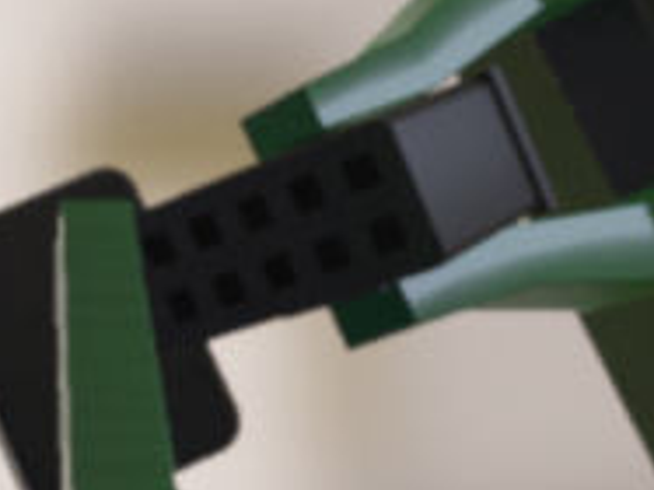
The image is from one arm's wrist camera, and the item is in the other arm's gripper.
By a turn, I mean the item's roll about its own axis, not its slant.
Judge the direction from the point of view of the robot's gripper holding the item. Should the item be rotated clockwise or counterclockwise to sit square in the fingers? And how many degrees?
4.4° clockwise

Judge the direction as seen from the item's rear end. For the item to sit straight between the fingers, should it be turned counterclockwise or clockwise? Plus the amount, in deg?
4.4° clockwise
